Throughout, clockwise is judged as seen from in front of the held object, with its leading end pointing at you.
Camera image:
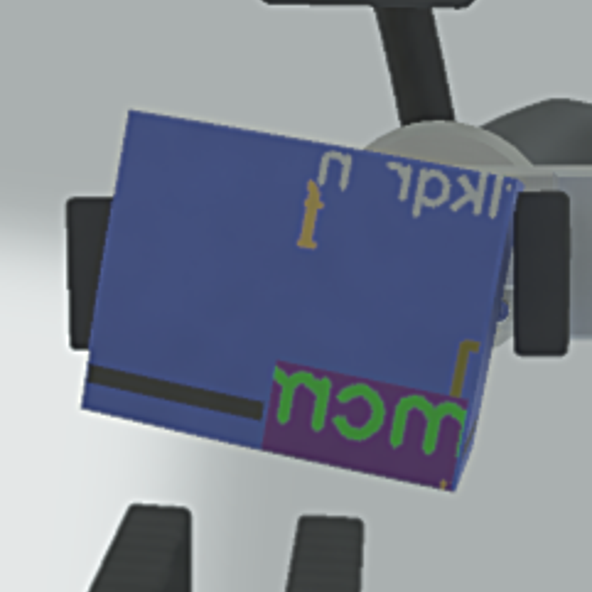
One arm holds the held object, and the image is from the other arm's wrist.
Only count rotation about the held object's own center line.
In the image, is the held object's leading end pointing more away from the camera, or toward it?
Toward

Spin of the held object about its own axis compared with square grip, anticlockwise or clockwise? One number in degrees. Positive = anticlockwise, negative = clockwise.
-11
